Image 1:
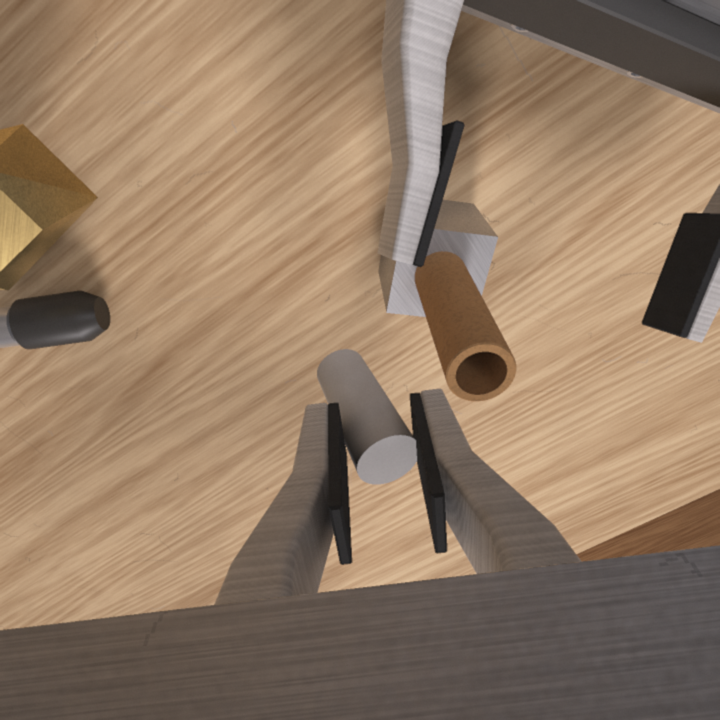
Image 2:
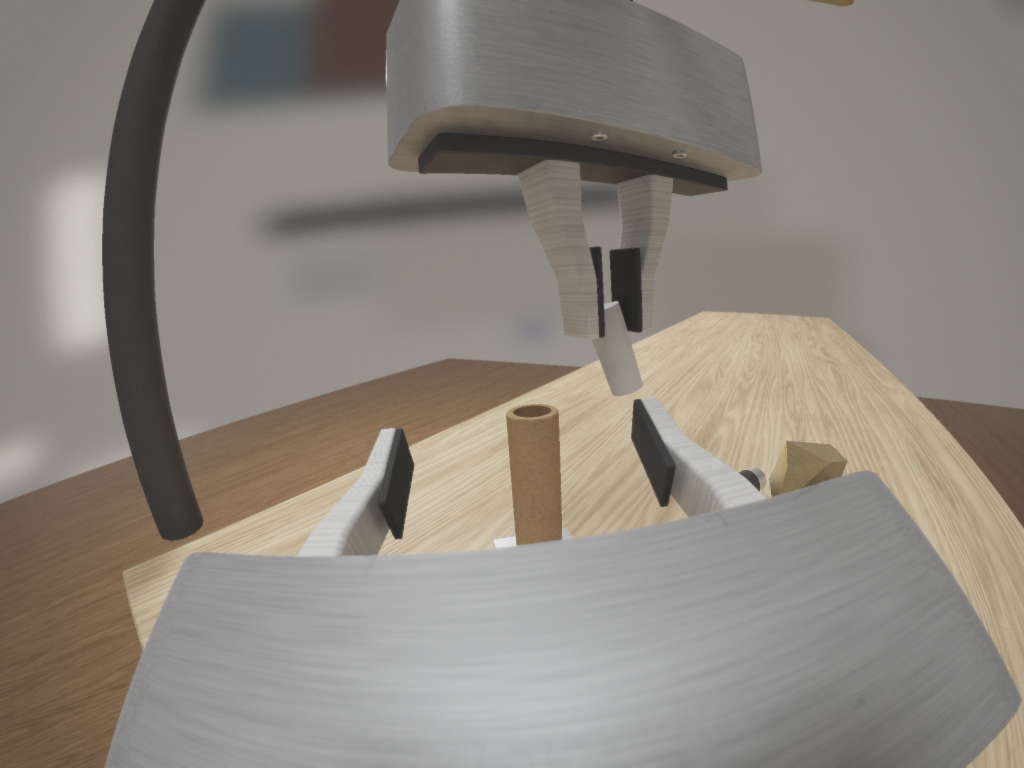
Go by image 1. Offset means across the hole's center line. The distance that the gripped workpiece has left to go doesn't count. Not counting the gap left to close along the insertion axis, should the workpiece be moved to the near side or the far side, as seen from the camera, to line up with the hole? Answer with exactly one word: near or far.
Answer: far

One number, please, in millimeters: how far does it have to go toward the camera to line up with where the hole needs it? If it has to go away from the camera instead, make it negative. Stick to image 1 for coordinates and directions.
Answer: -13.5 mm

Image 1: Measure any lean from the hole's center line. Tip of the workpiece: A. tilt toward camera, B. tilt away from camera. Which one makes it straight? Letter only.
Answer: B

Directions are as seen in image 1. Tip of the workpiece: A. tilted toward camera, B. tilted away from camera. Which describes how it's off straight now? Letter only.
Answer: A

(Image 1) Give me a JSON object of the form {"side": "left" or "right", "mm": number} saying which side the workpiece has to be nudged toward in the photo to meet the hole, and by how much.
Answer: {"side": "right", "mm": 34.0}

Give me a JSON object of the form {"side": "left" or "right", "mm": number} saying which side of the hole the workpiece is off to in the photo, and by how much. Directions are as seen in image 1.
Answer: {"side": "left", "mm": 34.0}

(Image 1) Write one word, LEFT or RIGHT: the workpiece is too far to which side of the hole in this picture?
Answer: LEFT

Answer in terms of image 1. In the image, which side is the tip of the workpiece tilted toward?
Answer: Left

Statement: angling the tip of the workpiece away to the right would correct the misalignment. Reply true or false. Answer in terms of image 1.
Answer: true

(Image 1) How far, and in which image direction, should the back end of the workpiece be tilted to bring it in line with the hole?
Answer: 15° to the left
